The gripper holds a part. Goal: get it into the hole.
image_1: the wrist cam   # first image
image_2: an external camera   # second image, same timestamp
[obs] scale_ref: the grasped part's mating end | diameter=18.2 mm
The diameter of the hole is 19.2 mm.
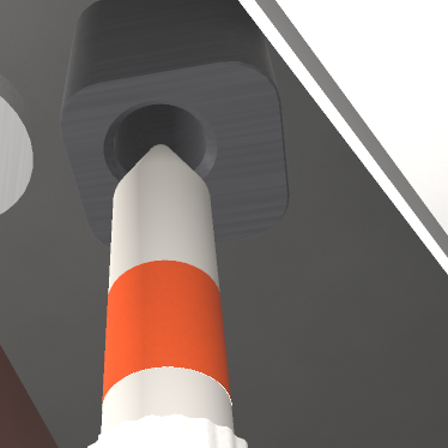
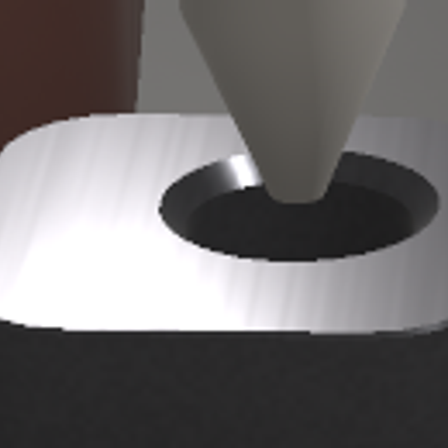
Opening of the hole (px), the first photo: (160, 150)
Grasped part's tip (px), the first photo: (160, 153)
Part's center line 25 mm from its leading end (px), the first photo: (162, 231)
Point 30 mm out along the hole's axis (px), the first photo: (162, 245)
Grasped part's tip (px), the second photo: (297, 192)
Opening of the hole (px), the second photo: (299, 203)
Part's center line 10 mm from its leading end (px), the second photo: (294, 78)
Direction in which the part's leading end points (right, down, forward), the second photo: [0.03, 0.85, 0.52]
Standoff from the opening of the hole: 1.0 mm
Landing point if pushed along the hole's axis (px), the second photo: (297, 203)
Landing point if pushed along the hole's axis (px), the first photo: (160, 151)
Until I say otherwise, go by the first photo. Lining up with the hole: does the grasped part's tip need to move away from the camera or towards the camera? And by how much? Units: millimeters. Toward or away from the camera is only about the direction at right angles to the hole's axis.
0.2 mm towards
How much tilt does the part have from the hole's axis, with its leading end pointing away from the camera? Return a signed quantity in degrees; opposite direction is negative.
0
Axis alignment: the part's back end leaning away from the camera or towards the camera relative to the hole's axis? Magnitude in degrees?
0 degrees
